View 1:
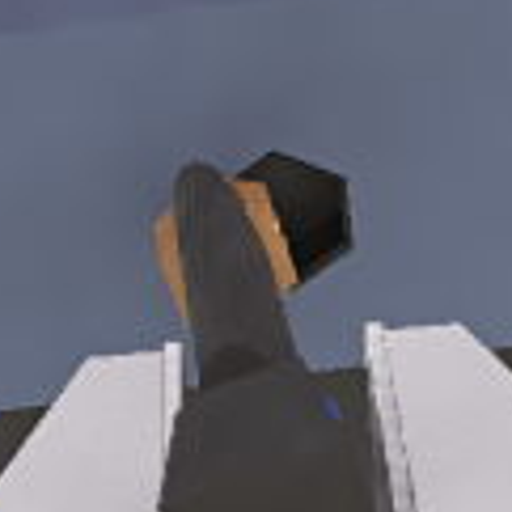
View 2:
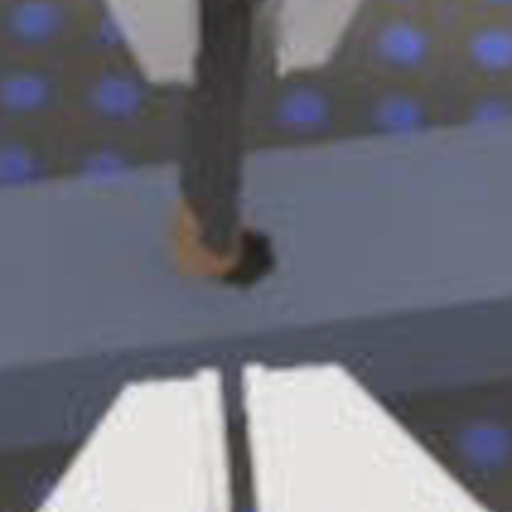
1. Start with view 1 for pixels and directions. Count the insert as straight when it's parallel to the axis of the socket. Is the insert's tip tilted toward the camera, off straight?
No.

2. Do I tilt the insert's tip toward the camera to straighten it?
Yes.

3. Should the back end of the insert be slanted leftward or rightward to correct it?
It should be slanted leftward.

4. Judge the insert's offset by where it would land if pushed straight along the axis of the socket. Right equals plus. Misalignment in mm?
-4.2 mm

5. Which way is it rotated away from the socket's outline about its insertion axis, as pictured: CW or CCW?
CCW

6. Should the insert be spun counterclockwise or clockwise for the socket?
Clockwise

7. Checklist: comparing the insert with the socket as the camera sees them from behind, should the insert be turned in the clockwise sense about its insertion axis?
Yes
